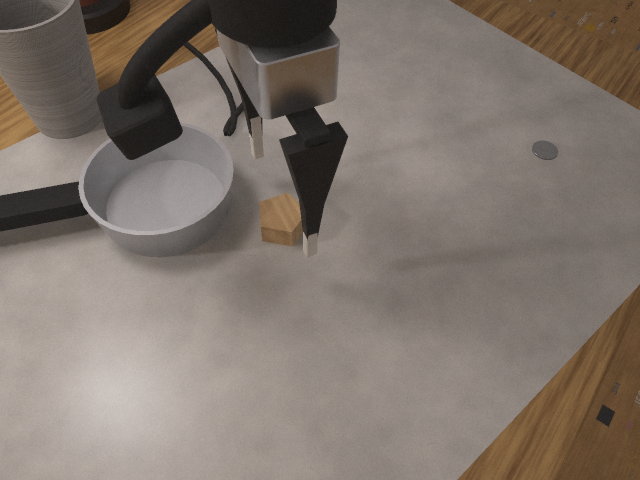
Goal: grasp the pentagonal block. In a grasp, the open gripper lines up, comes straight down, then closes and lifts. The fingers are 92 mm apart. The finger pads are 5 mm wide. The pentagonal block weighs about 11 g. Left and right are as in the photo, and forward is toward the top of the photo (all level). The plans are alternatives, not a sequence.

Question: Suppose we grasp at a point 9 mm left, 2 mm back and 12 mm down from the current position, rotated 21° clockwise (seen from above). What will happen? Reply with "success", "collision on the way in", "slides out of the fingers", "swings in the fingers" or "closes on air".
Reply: closes on air

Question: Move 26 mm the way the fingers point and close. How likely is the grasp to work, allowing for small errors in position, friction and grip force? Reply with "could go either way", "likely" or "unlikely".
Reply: likely

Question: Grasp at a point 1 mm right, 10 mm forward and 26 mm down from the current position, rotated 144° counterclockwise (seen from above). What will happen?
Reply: It's held firmly, and lifts cleanly.
